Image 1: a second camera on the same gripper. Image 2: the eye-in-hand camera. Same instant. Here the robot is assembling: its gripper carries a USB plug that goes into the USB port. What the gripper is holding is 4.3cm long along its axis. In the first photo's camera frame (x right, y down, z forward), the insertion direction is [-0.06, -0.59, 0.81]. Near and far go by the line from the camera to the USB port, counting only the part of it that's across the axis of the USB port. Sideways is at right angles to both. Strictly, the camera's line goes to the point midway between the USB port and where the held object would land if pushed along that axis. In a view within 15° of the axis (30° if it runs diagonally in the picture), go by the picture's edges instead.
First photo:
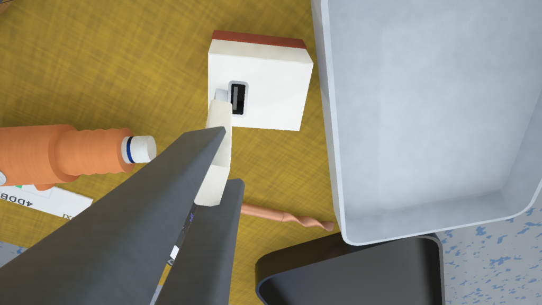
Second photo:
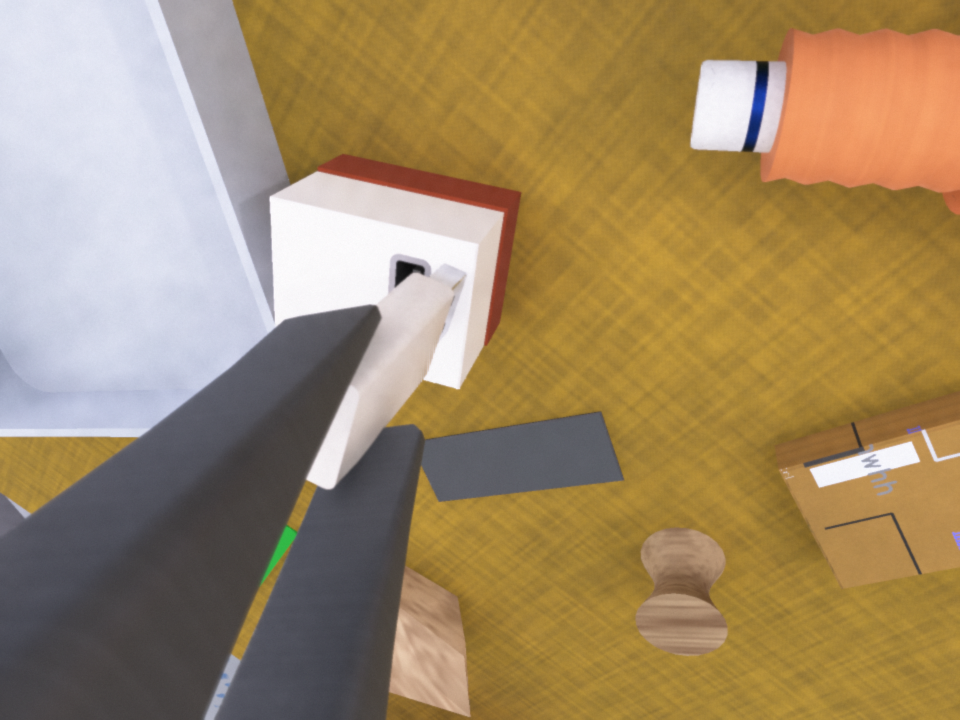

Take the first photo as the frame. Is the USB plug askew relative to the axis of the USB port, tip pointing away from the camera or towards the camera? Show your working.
Tip at (219, 102)
30 mm back along its center line: (214, 154)
If it were straight, that would be at (211, 149)
The difference has a component of 4.7 px away from the camera
At about 2.71 px/mm, that's 4.7 / 2.71 = 1.7 mm
Its tail end leans asin(1.7 / 30) = 3° that way, so its tip points towards the camera
So: Towards
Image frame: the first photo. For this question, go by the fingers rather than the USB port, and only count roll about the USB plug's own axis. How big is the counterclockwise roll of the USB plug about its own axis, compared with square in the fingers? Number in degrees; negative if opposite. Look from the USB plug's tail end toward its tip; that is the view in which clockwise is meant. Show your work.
Across its tip, its midline runs from (213, 101) to (224, 104)
Square in the fingers, that would run from (213, 104) to (224, 101)
So it's rolled about 30° clockwise
So: -30
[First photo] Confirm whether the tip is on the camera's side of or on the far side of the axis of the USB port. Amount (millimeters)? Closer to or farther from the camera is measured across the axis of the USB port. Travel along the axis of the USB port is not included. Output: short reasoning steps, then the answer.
The first photo: tip at (219, 102), USB port at (237, 99)
The second photo: tip at (445, 298), USB port at (408, 296)
Let g be the gap along the axis, d the offset away from the first photo's camera, and s the offset to the right in the first photo
s ≈ -6.8 mm
In the first photo it looks 1.6 mm out along the axis: 0.44 g + 0.9 d + 0.06 s = 1.6
In the second photo it looks -4.0 mm out along the axis: 0.54 g - 0.74 d + 0.4 s = -4.0
Solving: g = 0.4 mm, d = 2.0 mm
So: Far side, 2.0 mm
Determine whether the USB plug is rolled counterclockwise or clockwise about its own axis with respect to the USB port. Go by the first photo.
Clockwise
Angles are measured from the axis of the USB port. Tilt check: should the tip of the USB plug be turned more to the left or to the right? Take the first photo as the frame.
right
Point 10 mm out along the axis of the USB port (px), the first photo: (236, 112)
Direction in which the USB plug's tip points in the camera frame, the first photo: [-0.08, -0.64, 0.77]
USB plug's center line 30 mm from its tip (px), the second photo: (370, 377)
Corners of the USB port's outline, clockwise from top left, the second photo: (396, 259), (425, 266), (419, 331), (392, 324)
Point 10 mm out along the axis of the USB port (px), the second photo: (385, 321)
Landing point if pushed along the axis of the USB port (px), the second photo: (446, 296)
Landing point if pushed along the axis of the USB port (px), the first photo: (219, 102)
